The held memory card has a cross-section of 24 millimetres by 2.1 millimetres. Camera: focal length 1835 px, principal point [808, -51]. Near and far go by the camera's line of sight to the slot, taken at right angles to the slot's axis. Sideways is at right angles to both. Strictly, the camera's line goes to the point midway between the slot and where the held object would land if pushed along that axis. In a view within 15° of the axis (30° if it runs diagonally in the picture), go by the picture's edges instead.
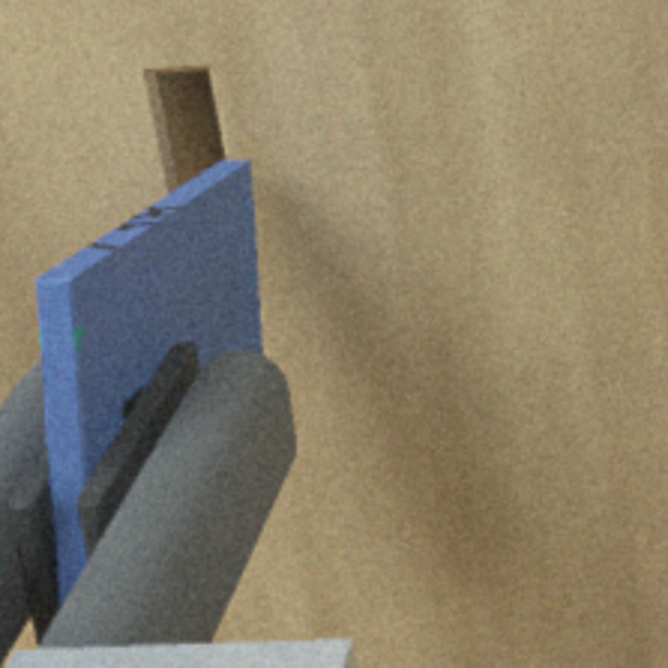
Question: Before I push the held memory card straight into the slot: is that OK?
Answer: No. Swing the held memory card's rear end 8° to the right and 11° away from the viewer, pivoting on its leading end. Twist it 3° anticlockwise, as seen from its rear end. Shift the held memory card 5.5 mm to the left and 1.8 mm toward the viewer. Then slide it straight in.

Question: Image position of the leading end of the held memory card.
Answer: [247, 322]

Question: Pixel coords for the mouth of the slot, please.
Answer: [211, 235]

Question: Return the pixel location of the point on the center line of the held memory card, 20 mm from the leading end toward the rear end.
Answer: [147, 417]

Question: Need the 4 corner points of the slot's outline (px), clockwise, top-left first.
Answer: [152, 77], [206, 73], [267, 385], [216, 389]

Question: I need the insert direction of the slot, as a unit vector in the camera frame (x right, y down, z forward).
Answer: [-0.01, -0.31, 0.95]

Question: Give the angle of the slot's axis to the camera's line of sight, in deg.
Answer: 32°

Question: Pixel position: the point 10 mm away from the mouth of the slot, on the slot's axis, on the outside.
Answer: [168, 302]

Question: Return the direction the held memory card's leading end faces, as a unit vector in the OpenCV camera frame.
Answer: [0.01, -0.09, 1.00]

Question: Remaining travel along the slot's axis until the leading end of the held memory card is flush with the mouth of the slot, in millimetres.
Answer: 4.8 mm

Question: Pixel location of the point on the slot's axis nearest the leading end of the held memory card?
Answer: [191, 266]

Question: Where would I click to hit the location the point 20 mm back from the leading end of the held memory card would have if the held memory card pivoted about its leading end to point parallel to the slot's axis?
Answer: [156, 484]

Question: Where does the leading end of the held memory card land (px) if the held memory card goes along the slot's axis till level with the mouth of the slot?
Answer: [266, 290]

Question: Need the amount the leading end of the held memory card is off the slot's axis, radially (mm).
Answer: 5.8 mm

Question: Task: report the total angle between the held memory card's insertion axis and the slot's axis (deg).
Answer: 13°
